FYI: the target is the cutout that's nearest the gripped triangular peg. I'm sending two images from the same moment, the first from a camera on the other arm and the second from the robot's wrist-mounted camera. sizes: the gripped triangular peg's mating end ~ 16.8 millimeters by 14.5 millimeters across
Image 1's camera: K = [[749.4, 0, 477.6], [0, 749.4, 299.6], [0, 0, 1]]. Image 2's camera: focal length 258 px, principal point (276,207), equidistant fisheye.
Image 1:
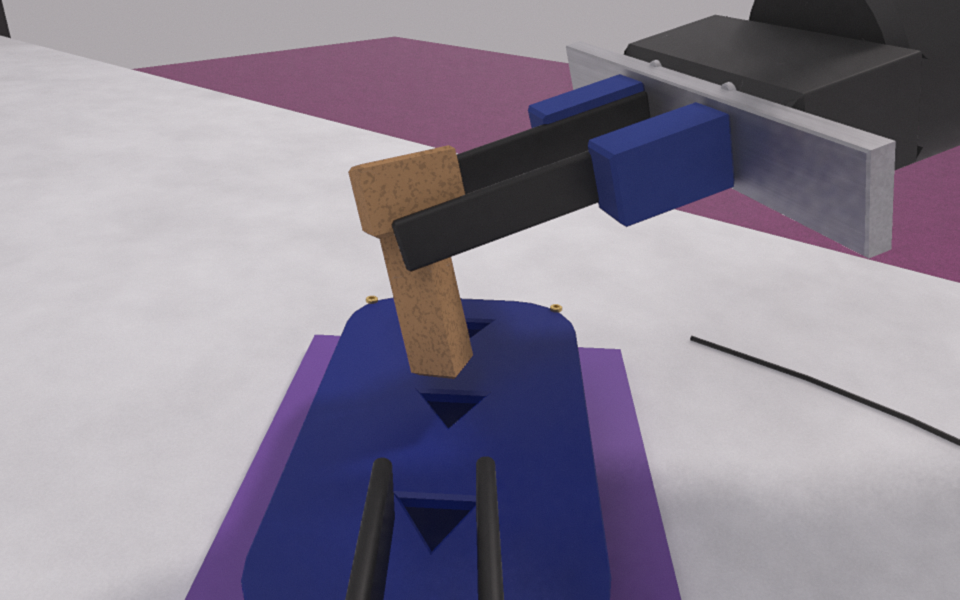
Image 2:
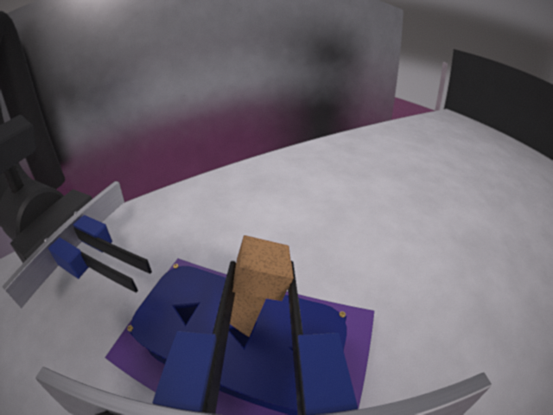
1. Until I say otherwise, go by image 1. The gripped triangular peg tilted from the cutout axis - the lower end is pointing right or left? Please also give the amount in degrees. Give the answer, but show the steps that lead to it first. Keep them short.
Lower end at (447,371)
50 mm back along its center line: (402,175)
If it were straight, that would be at (449,180)
The difference has a component of 49.5 px left
At about 4.34 px/mm, that's 49.5 / 4.34 = 11.4 mm
Its back end leans asin(11.4 / 50) = 13° that way, so its lower end points right
Answer: right, 13 deg

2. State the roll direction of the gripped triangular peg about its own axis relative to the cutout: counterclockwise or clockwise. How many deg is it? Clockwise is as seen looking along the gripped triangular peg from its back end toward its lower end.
counterclockwise, 20 deg

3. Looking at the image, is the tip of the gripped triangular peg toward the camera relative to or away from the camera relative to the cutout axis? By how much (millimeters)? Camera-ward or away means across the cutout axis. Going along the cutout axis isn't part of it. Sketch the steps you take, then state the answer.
Image 1: lower end at (447,371), cutout at (451,402)
Image 2: lower end at (240,324), cutout at (242,332)
Let g be the gap along the axis, d the offset away from image 1's camera, and s the offset to the right in image 1
s ≈ -1.1 mm
In image 1 it looks 7.7 mm out along the axis: 0.82 g + 0.57 d = 7.7
In image 2 it looks 0.7 mm across the axis (right is positive): 0.84 d - 0.55 s = 0.7
Solving: g = 9.3 mm, d = 0.1 mm
Answer: away, 0.1 mm

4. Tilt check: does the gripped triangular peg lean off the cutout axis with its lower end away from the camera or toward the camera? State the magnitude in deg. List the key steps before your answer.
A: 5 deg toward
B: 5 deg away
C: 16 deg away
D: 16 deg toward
If it were straight, the gripped triangular peg would be seen about 58° from end-on
It's seen about 74° from end-on
Its back end leans 74 - 58 = 16° away from the camera, so its lower end points toward the camera
Answer: D
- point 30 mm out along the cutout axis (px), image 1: (453,298)
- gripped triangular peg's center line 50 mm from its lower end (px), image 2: (264,261)
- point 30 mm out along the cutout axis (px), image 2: (234,307)
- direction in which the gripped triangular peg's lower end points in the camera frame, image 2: [-0.30, 0.85, 0.44]
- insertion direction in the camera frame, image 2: [0.01, 0.80, 0.60]
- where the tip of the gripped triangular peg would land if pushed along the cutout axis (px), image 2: (242,331)
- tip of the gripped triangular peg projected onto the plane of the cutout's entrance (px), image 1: (447,402)
